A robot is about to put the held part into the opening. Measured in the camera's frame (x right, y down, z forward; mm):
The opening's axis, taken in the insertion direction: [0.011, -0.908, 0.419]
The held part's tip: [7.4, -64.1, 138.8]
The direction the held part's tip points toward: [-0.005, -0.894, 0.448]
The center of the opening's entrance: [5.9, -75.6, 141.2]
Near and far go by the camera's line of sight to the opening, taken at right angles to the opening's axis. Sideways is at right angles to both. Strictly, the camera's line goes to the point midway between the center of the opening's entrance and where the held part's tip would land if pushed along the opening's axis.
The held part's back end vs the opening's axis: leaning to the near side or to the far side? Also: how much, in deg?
near side, 2°
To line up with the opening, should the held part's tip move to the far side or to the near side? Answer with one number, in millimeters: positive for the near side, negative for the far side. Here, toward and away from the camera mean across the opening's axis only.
2.7
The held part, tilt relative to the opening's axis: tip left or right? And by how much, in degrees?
left, 1°
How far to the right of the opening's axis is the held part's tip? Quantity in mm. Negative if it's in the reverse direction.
1.4
